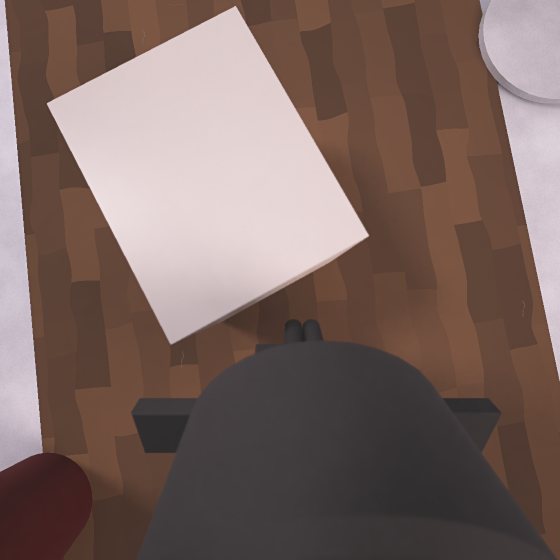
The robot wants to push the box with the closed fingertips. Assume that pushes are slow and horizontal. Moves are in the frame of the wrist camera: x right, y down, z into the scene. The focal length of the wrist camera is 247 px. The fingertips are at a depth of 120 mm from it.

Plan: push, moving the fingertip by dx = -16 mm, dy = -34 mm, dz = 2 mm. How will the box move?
It slides along with almost no turn.

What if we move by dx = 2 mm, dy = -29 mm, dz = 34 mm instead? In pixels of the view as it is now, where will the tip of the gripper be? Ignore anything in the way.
[299, 277]

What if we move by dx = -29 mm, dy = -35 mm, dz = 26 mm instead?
[248, 266]
